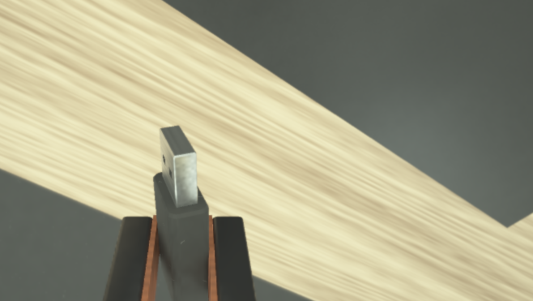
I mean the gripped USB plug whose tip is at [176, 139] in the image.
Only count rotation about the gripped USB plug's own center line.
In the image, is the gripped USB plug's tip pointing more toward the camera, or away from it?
toward

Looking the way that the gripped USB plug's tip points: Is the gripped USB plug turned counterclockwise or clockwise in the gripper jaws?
clockwise

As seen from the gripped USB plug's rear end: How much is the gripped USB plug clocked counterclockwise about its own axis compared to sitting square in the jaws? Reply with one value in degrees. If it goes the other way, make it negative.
-17
